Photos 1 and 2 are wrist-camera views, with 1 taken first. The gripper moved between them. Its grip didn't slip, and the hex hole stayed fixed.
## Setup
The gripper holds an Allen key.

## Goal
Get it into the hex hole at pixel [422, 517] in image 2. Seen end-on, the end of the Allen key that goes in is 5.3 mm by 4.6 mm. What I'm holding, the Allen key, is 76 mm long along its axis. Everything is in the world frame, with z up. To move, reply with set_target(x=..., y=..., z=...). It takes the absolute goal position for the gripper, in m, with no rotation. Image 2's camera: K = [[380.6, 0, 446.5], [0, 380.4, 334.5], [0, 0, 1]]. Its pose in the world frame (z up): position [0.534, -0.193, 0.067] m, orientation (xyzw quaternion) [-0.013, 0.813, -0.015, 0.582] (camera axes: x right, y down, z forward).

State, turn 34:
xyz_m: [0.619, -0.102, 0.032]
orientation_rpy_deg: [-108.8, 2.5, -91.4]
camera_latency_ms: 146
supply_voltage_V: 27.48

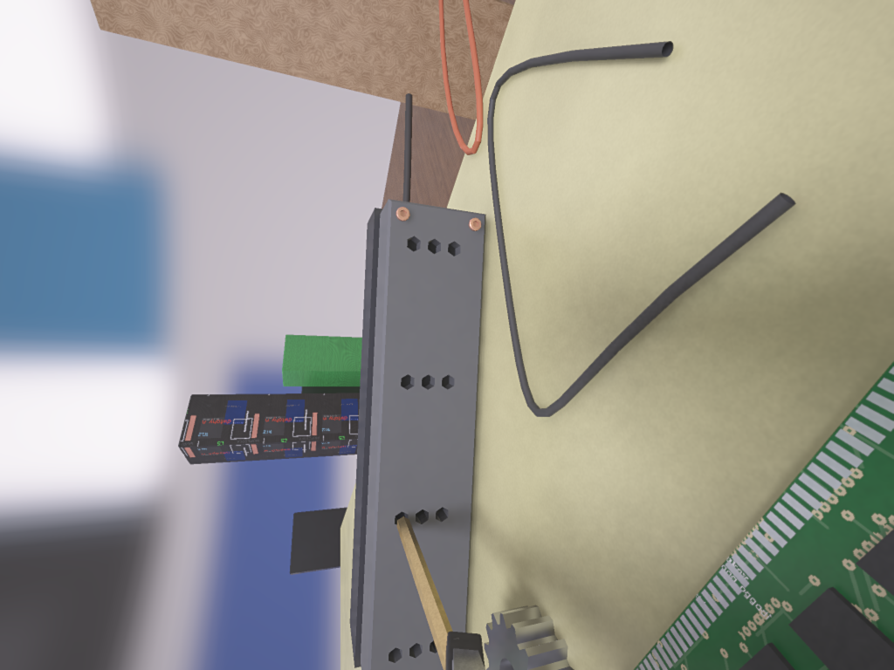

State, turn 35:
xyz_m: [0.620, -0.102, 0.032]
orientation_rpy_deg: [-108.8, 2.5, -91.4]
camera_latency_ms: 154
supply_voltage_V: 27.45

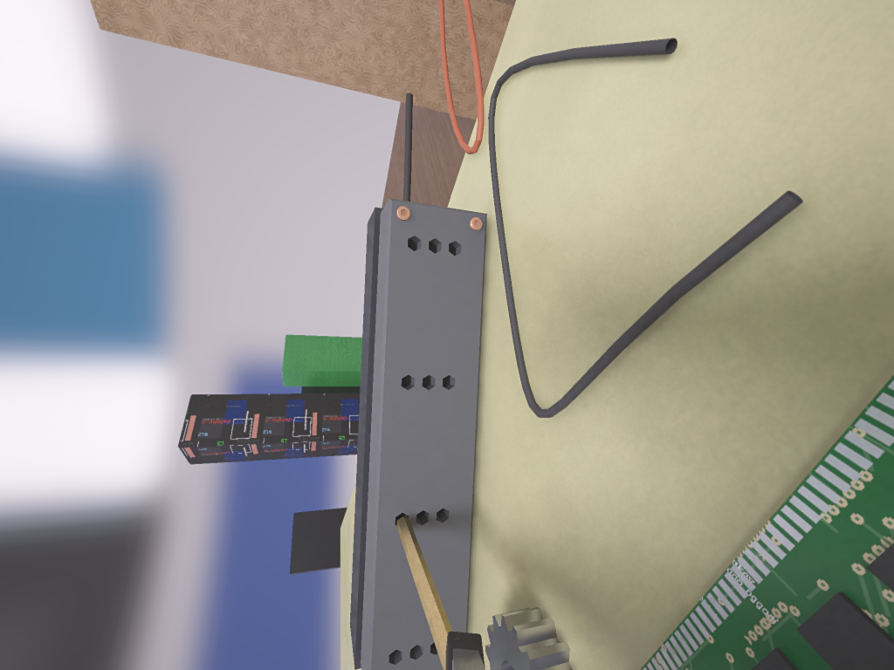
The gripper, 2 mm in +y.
set_target(x=0.620, y=-0.100, z=0.032)
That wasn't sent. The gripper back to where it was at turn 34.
set_target(x=0.619, y=-0.102, z=0.032)
